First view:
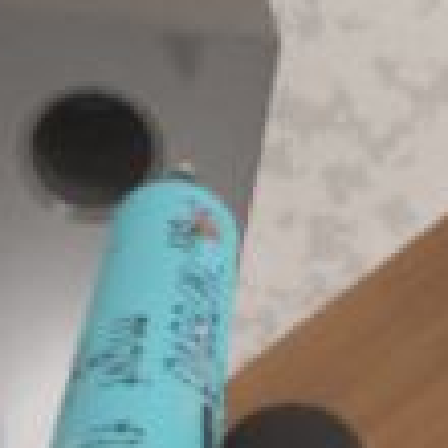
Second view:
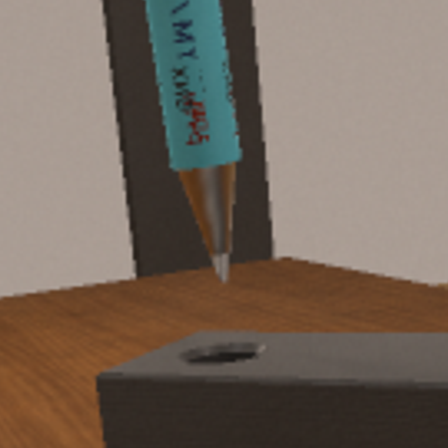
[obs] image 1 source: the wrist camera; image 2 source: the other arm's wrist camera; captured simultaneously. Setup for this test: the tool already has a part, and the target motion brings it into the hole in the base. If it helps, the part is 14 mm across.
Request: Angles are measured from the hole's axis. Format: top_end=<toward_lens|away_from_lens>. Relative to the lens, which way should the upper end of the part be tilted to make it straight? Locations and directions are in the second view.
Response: top_end=away_from_lens

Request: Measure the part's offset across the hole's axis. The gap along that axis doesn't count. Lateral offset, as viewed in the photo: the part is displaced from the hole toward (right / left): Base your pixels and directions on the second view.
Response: Right

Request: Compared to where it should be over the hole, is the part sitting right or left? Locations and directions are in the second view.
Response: right

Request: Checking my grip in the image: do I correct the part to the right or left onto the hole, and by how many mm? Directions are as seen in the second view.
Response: Left, 2 mm

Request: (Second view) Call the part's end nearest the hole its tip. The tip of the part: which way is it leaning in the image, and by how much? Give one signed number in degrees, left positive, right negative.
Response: -3°

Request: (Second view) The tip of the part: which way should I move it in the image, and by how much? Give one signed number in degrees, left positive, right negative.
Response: 3°

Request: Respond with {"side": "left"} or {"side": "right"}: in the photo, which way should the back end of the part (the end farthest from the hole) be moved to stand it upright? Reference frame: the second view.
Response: {"side": "right"}

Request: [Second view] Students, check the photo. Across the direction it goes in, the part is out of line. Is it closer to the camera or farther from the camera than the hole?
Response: Farther

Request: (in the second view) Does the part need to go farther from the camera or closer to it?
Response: Closer to the camera, by 12 mm.
